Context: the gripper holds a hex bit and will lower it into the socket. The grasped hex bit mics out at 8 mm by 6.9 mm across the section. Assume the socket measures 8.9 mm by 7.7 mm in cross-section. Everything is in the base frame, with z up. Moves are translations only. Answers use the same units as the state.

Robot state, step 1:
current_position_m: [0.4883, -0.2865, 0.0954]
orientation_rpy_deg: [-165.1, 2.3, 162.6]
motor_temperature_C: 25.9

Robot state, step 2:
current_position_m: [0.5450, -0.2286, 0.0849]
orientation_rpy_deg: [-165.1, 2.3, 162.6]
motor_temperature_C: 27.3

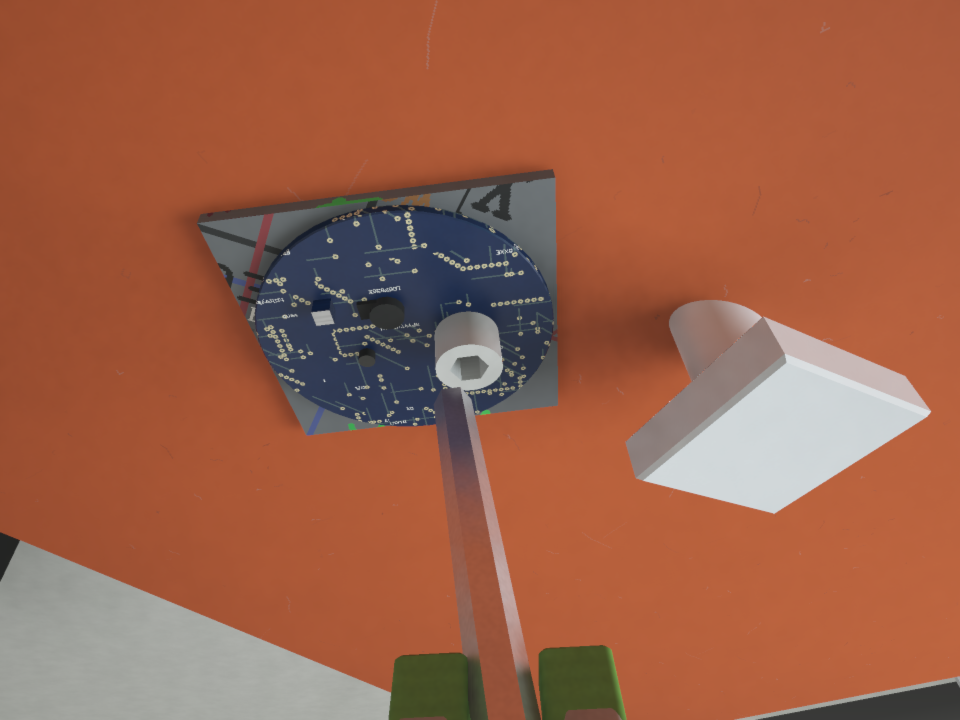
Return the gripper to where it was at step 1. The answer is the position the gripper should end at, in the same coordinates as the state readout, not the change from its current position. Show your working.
Now at [0.5450, -0.2286, 0.0849]
Move by [-0.0567, -0.0579, 0.0105]
x: 0.5450 - 0.0567 = 0.4883
y: -0.2286 - 0.0579 = -0.2865
z: 0.0849 + 0.0105 = 0.0954
So: [0.4883, -0.2865, 0.0954]

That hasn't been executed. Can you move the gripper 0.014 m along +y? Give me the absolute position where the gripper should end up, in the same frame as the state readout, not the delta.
[0.5450, -0.2146, 0.0849]
